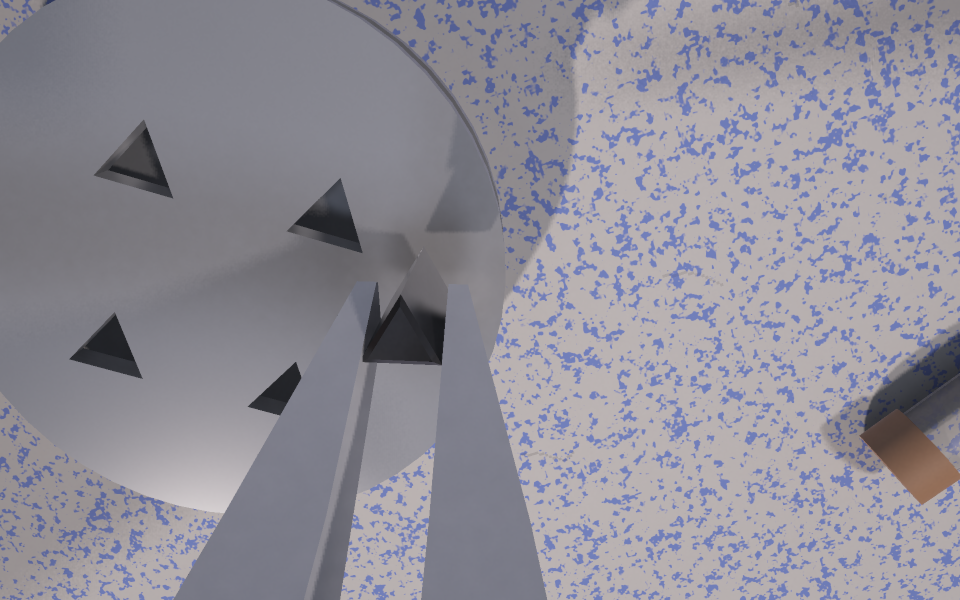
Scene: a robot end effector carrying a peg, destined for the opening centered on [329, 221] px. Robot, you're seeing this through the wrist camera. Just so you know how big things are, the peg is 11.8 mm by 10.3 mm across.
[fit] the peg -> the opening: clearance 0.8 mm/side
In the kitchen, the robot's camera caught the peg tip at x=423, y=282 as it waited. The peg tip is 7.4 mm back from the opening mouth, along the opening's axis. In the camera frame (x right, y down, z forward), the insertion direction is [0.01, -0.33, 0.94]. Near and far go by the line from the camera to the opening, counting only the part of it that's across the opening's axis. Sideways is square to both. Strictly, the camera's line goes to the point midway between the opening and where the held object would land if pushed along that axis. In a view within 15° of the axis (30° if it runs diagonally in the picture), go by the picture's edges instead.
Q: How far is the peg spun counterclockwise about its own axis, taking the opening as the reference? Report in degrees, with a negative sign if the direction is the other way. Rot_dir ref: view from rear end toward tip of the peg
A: +15
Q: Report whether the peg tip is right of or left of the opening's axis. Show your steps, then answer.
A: Tip at x=423, y=282, opening at x=329, y=221
Gap along the axis ≈ 7.4 mm
Pushed straight in, it lands at x=426, y=270
Its miss has a component of 108.6 px right
Scale that way ≈ 5.42 px/mm
Offset = 108.6 / 5.42 = 20.0 mm
=> right
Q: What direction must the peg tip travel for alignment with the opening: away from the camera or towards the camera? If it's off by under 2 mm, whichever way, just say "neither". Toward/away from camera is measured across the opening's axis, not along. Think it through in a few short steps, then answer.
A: Tip at x=423, y=282, opening at x=329, y=221
Gap along the axis ≈ 7.4 mm
Pushed straight in, it lands at x=426, y=270
Its miss has a component of 0.3 px away from the camera
Scale that way ≈ 5.13 px/mm
Offset = 0.3 / 5.13 = 0.1 mm
=> neither
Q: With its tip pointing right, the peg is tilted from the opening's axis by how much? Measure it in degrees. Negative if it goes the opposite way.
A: +3
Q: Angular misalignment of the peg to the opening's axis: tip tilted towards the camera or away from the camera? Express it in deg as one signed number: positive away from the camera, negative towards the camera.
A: +2
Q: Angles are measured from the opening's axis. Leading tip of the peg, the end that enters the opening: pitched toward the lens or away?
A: Away
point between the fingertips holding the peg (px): x=414, y=306
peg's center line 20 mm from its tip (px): x=410, y=316
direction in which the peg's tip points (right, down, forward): [0.03, -0.29, 0.96]
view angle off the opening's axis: 18°
